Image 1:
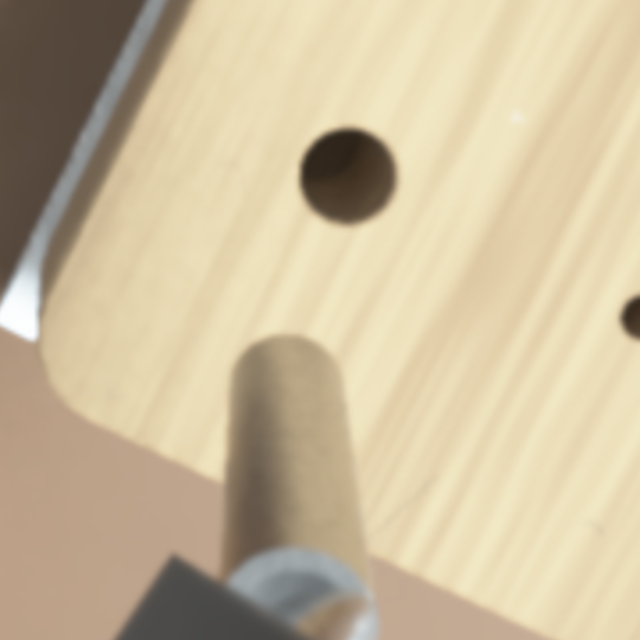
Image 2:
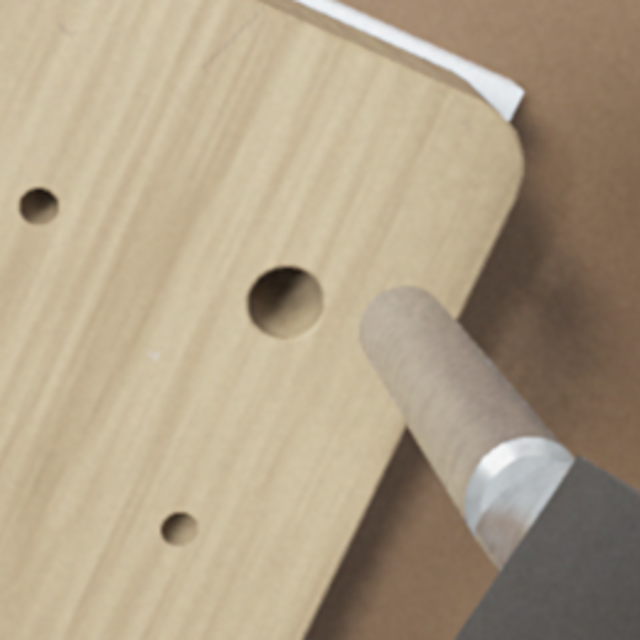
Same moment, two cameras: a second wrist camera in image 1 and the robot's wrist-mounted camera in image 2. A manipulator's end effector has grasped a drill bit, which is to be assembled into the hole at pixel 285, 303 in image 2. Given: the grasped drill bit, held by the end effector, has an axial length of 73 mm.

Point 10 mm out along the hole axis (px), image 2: (291, 339)
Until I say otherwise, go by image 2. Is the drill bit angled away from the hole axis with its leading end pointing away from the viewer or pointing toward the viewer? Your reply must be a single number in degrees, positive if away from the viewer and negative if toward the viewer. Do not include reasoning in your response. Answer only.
1
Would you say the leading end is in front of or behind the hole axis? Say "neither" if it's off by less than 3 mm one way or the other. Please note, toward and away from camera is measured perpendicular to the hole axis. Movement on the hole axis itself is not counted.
In front
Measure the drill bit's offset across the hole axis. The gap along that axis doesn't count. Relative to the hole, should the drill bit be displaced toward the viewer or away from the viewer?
Away from the viewer
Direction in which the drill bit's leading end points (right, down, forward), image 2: [-0.28, -0.12, 0.95]
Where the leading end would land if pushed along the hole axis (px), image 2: (364, 224)
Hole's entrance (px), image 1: (347, 175)
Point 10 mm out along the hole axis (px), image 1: (368, 201)
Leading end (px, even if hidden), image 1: (286, 385)
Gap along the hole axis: 29.1 mm
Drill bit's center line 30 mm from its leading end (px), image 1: (296, 604)
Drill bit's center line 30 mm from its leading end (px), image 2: (515, 483)
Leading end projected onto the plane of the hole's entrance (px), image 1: (244, 273)
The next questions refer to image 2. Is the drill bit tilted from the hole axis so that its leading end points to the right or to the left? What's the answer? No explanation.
Left
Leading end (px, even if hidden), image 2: (401, 326)
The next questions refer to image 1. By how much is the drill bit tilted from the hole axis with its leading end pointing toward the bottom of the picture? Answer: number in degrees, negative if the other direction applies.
-2
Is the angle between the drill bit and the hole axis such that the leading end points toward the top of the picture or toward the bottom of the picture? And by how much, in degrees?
Up, 2°
